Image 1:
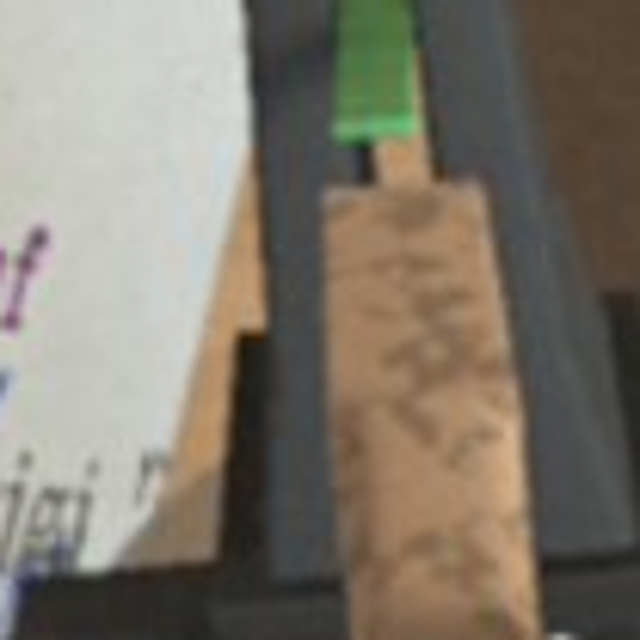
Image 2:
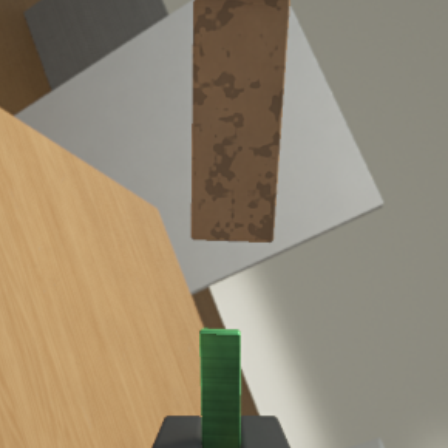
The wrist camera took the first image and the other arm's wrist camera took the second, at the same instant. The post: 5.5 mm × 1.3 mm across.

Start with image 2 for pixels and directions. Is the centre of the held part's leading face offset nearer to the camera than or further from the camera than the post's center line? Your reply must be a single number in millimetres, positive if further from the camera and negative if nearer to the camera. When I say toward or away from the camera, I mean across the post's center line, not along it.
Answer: 0
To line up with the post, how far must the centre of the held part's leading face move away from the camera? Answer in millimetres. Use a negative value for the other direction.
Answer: 0
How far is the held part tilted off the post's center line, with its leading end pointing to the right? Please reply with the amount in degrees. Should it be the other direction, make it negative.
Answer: -2.3
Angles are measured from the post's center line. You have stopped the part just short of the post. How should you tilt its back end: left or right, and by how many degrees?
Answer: Left, 2.3°
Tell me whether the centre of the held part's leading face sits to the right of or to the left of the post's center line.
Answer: Right
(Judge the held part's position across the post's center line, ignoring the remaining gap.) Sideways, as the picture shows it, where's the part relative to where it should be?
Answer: Too far right
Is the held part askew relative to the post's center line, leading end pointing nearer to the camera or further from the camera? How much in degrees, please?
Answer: 0.1 degrees further
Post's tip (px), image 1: (374, 131)
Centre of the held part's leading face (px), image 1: (401, 222)
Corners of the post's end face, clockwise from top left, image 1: (332, 124), (414, 120), (415, 137), (333, 141)
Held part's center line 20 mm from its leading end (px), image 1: (420, 406)
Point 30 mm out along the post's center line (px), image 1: (373, 383)
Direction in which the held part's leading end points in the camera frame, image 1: [-0.01, -0.53, 0.85]
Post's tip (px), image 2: (219, 329)
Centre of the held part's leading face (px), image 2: (232, 236)
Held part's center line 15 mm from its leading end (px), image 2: (238, 105)
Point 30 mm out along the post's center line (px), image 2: (217, 82)
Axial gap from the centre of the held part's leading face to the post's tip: 13 mm
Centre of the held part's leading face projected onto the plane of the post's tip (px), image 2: (232, 330)
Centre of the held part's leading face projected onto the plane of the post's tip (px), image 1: (399, 129)
